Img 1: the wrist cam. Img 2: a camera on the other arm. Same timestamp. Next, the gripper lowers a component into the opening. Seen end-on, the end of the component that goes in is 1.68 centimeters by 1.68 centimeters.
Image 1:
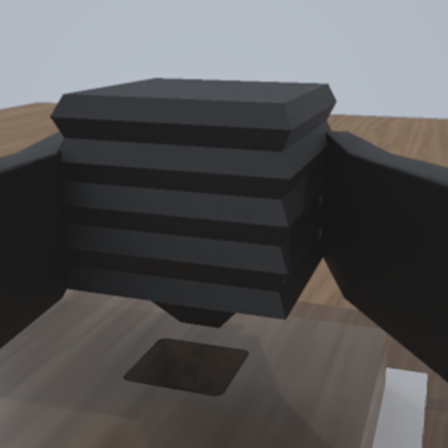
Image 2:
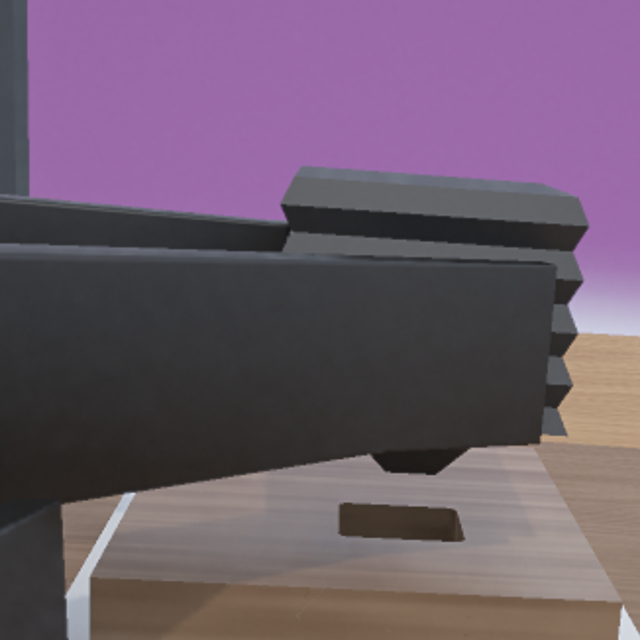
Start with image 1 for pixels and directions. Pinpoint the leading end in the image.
(206, 317)

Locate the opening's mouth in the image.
(188, 364)

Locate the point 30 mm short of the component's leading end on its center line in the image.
(207, 141)

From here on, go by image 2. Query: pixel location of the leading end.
(409, 467)

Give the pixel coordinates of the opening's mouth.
(399, 521)

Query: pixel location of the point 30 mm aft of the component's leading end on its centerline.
(424, 247)

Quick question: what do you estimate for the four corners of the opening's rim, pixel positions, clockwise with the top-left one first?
(338, 502), (456, 508), (466, 542), (338, 536)

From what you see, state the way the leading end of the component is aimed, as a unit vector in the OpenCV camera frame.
[-0.07, 0.95, 0.29]

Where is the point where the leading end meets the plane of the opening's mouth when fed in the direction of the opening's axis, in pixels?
(405, 527)

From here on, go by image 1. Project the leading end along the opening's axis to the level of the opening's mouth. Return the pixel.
(206, 365)

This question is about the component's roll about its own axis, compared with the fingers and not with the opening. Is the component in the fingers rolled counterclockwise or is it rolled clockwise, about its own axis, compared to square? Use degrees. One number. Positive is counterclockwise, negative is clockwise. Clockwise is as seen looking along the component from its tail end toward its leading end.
-19

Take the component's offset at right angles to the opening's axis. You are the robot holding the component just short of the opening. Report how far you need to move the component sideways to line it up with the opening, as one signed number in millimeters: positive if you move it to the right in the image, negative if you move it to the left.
-3 mm

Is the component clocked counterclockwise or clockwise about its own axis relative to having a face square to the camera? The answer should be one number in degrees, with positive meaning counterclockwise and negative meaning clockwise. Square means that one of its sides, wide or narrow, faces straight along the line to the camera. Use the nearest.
-19
